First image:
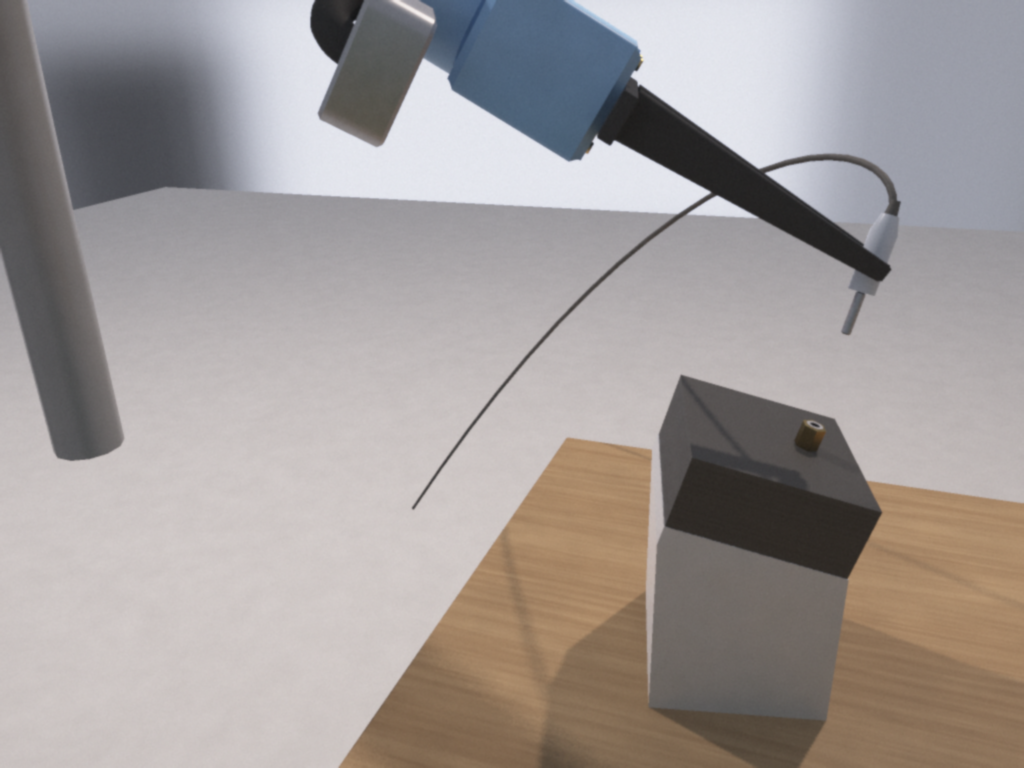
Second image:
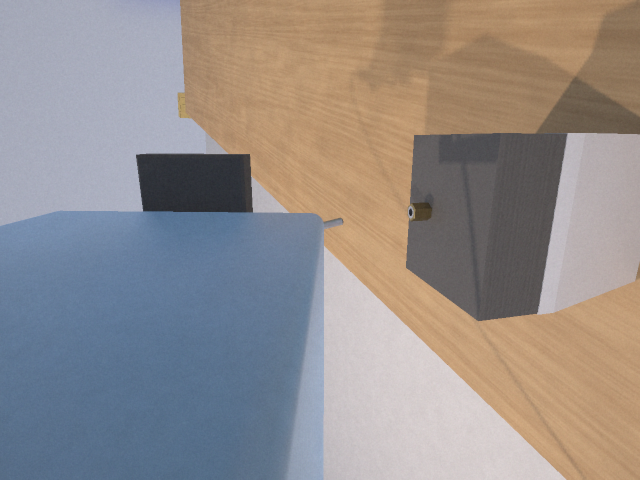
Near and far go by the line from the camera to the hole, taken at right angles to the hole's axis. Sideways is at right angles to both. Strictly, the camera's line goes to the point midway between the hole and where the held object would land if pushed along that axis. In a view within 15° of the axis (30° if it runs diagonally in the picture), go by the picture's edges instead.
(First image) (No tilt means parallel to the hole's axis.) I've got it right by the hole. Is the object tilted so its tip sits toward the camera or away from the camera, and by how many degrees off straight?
Tip toward the camera, 11°
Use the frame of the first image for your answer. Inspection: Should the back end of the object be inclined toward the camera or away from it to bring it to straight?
The back end should be inclined 11° toward the camera.
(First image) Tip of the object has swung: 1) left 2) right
2
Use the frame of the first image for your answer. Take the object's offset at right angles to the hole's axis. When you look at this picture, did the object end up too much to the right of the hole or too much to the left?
left
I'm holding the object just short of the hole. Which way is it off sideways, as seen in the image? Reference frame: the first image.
Left.
